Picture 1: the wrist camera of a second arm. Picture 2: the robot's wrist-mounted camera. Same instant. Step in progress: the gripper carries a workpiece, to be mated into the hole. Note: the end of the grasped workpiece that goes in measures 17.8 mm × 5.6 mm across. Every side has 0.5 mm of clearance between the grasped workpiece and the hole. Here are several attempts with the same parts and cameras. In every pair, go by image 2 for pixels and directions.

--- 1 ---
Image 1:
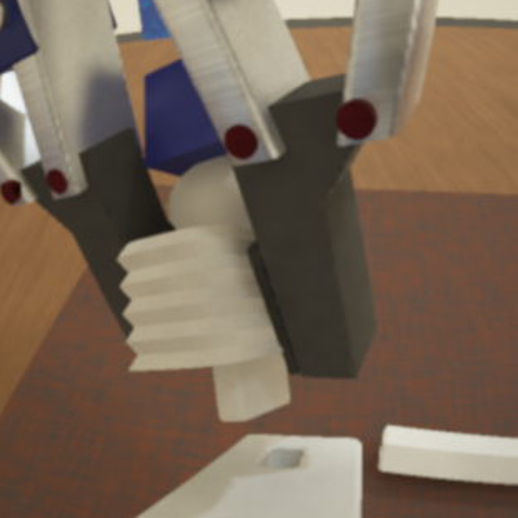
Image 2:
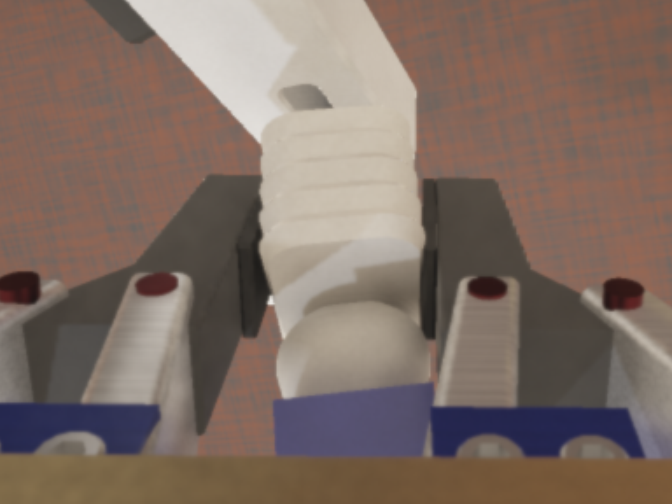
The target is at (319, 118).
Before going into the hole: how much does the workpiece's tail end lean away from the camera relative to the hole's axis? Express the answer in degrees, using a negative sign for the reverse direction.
-7.0

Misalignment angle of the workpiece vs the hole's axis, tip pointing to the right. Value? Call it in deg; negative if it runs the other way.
-6.2

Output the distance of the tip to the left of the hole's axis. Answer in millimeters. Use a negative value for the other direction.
-4

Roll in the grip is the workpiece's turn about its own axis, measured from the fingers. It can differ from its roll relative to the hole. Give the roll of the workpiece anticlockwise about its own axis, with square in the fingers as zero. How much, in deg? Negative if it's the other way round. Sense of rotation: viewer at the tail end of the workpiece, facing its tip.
0.2

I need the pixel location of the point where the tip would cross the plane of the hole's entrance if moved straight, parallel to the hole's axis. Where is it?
(343, 111)

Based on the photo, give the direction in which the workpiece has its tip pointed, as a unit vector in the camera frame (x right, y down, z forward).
[-0.12, -0.77, 0.63]

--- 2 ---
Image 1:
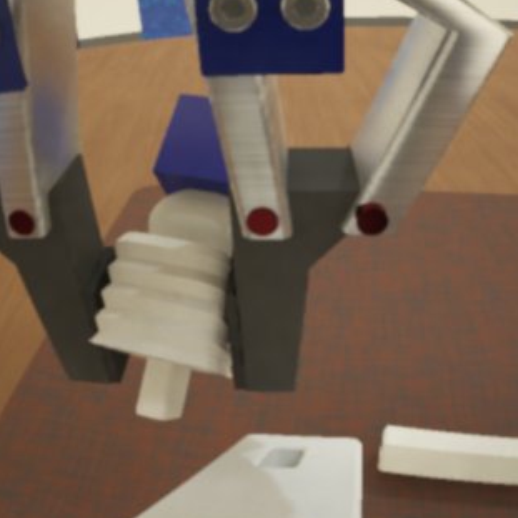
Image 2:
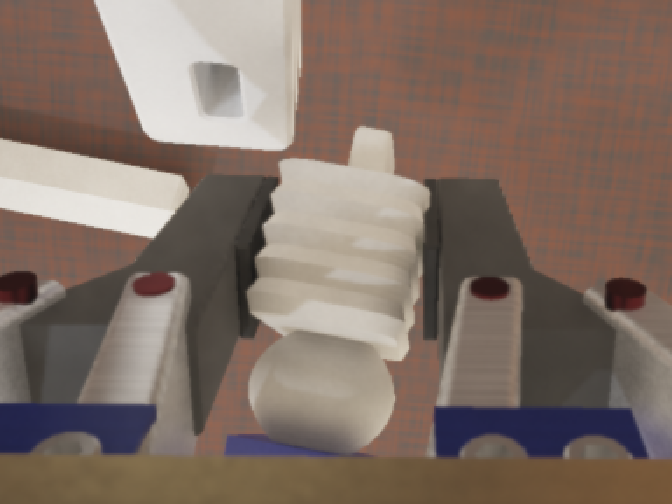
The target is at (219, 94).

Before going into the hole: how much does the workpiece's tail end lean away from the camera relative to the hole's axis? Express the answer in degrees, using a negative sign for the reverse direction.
7.5

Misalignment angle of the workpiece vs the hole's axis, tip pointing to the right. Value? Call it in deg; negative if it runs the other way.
7.8

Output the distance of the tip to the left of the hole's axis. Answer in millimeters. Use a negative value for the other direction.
-25

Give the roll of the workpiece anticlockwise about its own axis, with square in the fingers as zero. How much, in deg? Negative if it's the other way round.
0.6

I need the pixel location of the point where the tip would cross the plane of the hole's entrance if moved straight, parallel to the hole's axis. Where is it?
(378, 118)

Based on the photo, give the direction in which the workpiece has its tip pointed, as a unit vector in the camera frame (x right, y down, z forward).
[0.18, -0.93, 0.33]

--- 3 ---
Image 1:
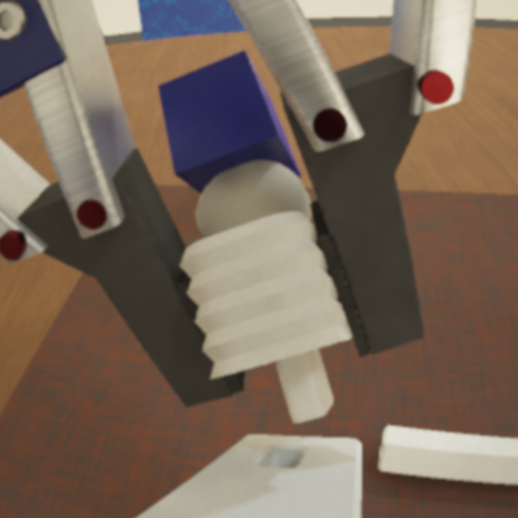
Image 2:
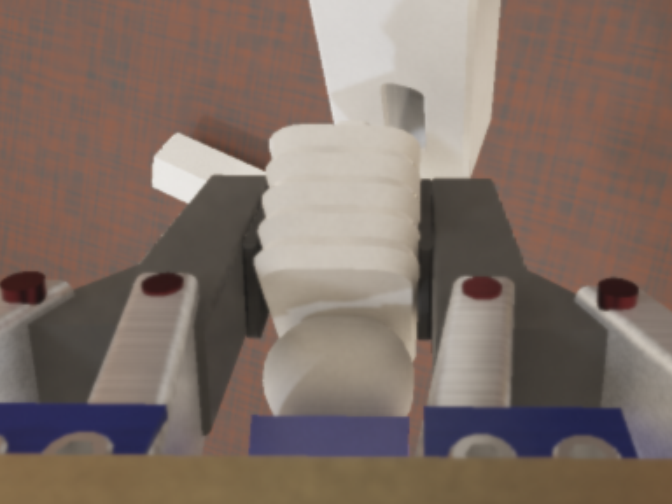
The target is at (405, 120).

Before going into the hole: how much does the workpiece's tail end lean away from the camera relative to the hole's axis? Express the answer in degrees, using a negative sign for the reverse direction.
-5.6

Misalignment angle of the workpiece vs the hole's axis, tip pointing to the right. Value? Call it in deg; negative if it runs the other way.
-17.2

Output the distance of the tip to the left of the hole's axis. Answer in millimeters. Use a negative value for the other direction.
6

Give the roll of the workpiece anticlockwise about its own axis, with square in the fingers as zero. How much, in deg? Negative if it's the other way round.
-0.5

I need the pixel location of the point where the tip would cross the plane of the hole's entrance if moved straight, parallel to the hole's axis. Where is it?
(373, 108)

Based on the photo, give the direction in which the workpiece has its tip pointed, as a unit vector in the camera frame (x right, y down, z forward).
[0.00, -0.84, 0.55]

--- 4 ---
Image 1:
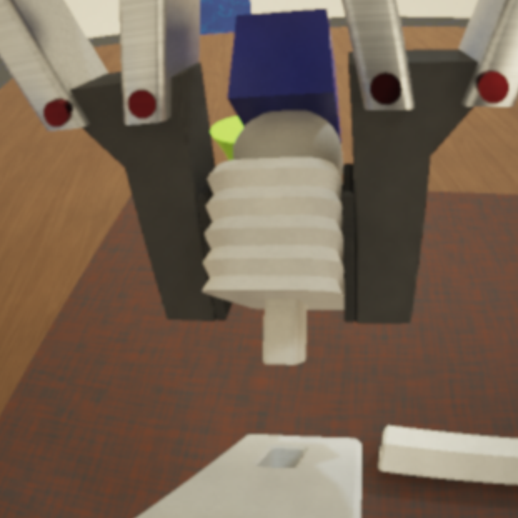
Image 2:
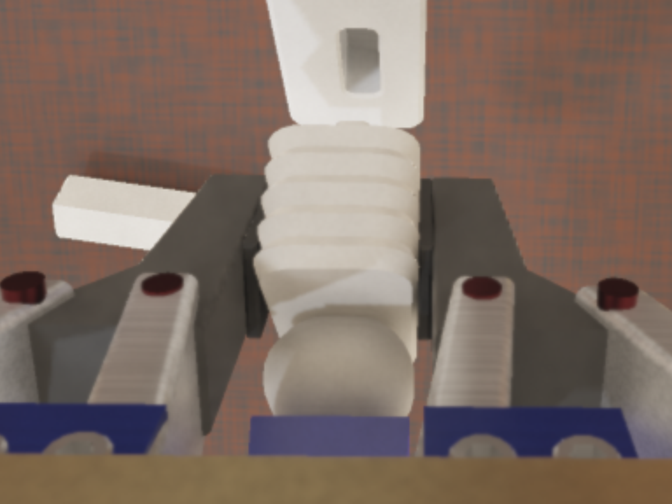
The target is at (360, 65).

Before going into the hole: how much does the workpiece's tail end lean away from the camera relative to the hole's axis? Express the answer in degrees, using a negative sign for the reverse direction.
0.0

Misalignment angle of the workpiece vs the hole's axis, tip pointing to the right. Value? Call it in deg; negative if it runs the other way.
0.0

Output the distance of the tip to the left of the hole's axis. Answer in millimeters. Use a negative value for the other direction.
0

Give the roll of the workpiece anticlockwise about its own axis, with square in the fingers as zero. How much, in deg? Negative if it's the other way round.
0.0

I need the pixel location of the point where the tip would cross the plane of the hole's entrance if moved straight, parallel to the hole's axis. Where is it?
(360, 65)

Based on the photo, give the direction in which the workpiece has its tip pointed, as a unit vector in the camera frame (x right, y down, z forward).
[0.00, -0.84, 0.55]
